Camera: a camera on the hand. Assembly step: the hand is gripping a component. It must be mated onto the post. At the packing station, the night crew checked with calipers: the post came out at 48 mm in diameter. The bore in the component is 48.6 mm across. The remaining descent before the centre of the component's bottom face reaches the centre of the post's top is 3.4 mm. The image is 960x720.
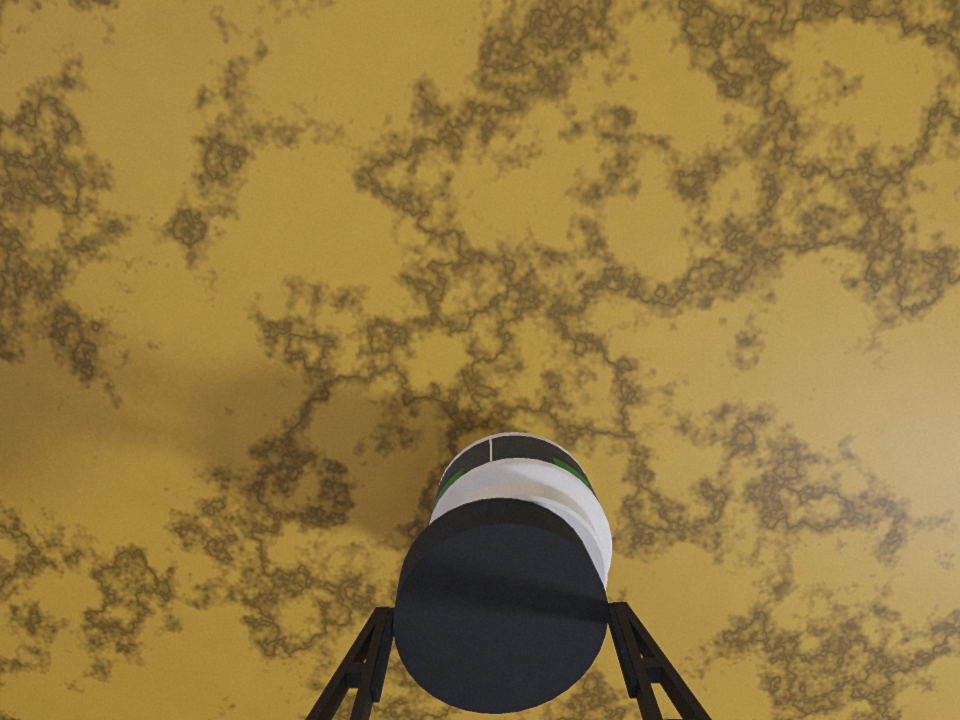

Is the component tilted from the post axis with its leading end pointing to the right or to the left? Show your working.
Leading end at (496, 587)
10 mm back along its center line: (500, 613)
If it were straight, that would be at (497, 612)
The difference has a component of 3.2 px to the right
At about 4.0 px/mm, that's 3.2 / 4.0 = 0.8 mm
Its rear end leans asin(0.8 / 10) = 5° that way, so its leading end points to the left
Final answer: left
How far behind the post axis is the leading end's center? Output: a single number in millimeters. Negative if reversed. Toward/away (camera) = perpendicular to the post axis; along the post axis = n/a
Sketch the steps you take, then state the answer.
Leading end at (496, 587), post at (521, 577)
Gap along the axis ≈ 3.4 mm
Pushed straight on, it lands at (496, 579)
Its miss has a component of 0.3 px away from the viewer
Scale that way ≈ 3.29 px/mm
Offset = 0.3 / 3.29 = 0.1 mm
Final answer: 0.1
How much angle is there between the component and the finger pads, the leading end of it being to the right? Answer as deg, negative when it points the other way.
-5
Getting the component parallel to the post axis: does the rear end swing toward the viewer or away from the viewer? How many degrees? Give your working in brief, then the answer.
If it were straight, the component would be seen about 35° from end-on
It's seen about 37° from end-on
Its rear end leans 37 - 35 = 2° away from the viewer, so its leading end points toward the viewer
Final answer: toward, 2°
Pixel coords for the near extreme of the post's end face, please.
(516, 500)
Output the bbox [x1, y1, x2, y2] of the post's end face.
[438, 500, 604, 651]
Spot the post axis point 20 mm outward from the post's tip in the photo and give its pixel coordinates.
(527, 629)
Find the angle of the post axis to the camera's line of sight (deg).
34°
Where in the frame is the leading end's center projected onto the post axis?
(522, 585)
